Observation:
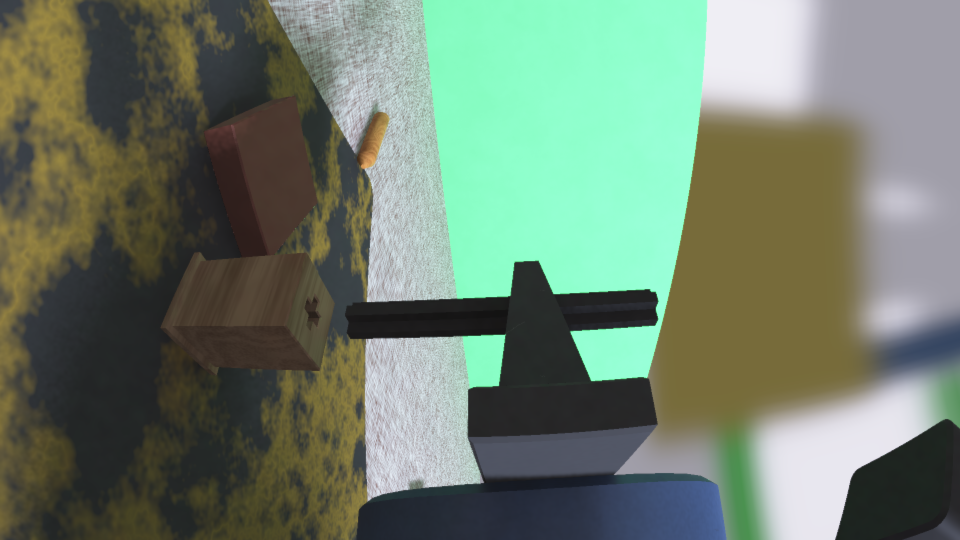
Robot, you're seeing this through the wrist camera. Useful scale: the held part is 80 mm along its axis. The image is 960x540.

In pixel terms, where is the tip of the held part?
(351, 320)

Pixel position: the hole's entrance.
(313, 313)

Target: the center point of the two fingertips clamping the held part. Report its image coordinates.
(526, 290)

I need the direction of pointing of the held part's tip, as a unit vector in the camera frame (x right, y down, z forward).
[-1.00, 0.05, 0.05]

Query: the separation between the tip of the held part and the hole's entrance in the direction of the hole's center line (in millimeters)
12.1

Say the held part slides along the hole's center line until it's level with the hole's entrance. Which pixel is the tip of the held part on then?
(311, 321)

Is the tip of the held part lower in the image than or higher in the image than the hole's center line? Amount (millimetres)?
2.3 mm lower

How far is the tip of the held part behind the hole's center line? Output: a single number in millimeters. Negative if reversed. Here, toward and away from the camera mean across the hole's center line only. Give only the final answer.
-1.5

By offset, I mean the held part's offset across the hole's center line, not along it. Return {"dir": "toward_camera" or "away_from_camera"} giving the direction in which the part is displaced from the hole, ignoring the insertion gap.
{"dir": "toward_camera"}

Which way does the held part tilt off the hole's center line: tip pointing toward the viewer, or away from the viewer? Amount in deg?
0°
